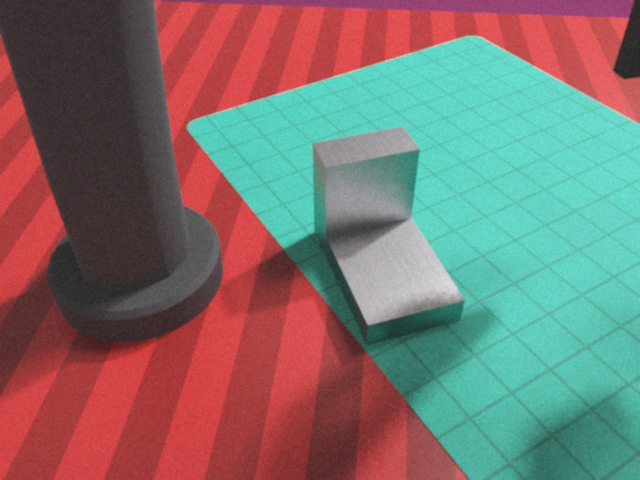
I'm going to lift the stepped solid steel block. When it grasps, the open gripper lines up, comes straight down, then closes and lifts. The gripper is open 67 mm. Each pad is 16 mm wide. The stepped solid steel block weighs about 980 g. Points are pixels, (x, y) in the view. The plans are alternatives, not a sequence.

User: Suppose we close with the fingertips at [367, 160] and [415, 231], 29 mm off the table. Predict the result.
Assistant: It's held firmly, and lifts cleanly.

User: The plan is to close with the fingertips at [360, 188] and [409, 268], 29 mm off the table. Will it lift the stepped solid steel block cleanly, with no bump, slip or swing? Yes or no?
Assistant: No

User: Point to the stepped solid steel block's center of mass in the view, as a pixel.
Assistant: [374, 227]
